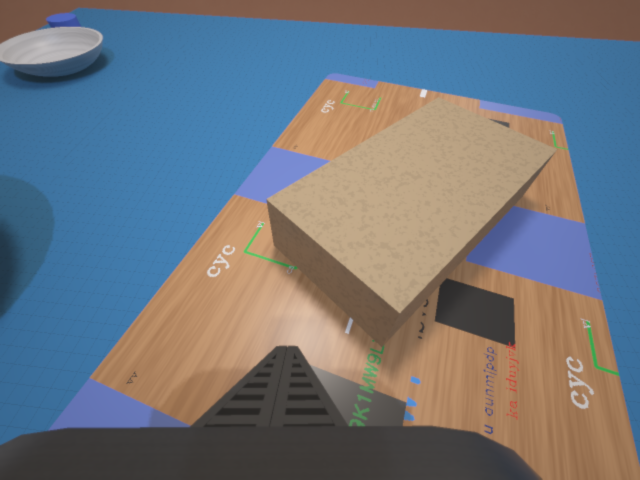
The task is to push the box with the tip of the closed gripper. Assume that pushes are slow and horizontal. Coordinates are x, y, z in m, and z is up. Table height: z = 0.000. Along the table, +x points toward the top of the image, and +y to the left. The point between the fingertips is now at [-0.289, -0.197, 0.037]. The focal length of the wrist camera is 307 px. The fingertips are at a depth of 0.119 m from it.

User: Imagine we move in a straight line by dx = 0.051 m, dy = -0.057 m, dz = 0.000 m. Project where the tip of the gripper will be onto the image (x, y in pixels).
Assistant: [410, 260]

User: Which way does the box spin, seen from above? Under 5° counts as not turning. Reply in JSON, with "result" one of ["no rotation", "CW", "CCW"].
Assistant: {"result": "CCW"}

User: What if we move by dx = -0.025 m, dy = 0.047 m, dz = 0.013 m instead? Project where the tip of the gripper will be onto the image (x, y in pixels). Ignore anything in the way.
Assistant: [124, 440]

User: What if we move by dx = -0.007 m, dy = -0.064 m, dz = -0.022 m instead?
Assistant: [436, 399]
